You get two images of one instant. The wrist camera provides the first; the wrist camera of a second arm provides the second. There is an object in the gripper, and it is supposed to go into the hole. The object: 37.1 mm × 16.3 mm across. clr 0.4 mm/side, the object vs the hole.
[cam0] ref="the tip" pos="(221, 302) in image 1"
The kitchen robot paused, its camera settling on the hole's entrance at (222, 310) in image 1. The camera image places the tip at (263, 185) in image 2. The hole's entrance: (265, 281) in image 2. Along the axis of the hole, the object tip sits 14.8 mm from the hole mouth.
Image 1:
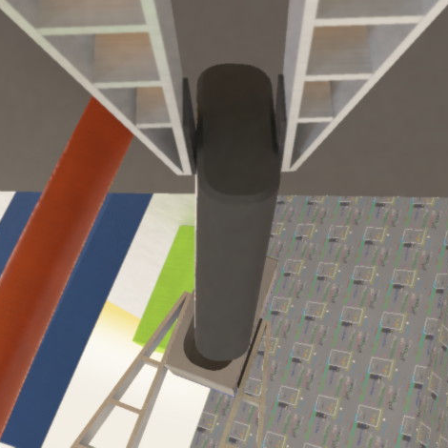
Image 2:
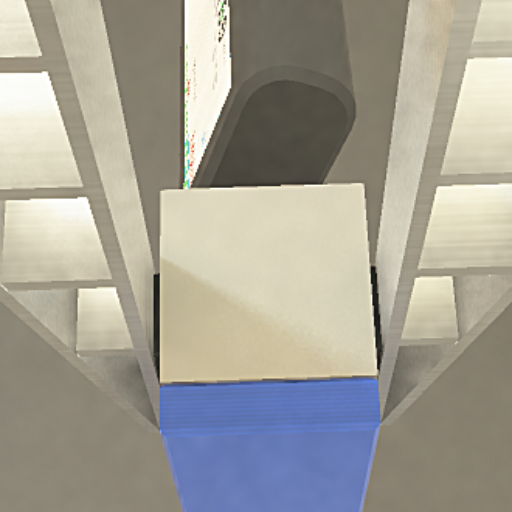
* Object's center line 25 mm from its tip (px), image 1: (224, 263)
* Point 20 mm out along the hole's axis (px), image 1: (220, 297)
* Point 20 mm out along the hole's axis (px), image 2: (261, 155)
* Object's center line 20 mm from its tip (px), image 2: (258, 93)
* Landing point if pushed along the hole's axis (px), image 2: (266, 280)
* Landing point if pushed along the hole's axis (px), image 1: (223, 311)

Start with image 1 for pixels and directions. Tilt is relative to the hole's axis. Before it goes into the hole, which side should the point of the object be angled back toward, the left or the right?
It should be angled back toward the right.

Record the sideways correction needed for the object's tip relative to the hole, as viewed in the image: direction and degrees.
Right, 4°

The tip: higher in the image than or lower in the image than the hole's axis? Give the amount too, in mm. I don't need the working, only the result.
0 mm

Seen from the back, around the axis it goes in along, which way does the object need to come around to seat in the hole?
Clockwise

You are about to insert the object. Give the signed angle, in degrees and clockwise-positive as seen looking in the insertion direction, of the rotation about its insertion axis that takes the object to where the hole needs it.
+22°

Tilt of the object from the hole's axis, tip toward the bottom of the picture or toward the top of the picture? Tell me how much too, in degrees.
Down, 13 deg
